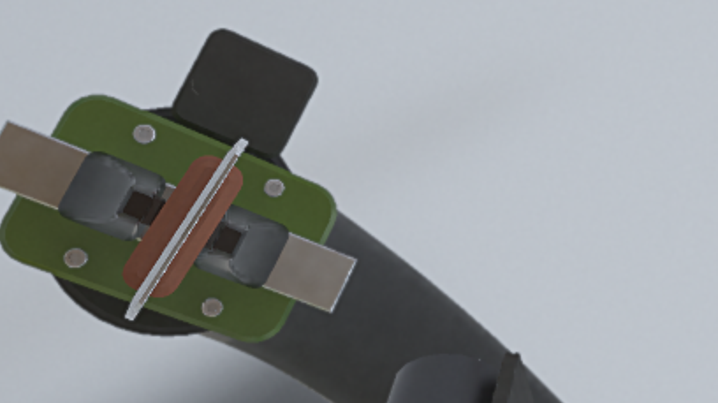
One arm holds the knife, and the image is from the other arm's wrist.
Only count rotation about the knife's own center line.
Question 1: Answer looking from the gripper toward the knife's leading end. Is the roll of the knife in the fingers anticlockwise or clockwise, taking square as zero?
anticlockwise
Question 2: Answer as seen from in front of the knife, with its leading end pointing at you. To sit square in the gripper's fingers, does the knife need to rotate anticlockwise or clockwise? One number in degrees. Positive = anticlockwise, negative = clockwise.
+5
